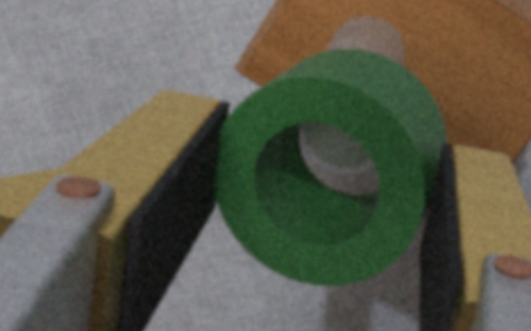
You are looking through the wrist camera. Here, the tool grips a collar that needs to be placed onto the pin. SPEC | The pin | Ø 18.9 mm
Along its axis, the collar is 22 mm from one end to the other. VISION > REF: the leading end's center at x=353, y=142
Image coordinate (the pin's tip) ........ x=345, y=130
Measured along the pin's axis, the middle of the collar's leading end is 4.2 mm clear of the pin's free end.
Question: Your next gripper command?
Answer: Tilt the collar's back end 10.5° right, pivoting on its leading end. Shift the collar 2 mm left. Then slide it straight on.
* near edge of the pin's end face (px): x=355, y=92
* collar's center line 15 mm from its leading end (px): x=329, y=169
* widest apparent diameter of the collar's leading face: 191 px
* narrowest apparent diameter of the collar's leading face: 175 px
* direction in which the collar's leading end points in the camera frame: [0.18, -0.26, 0.95]
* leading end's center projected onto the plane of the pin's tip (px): x=355, y=134
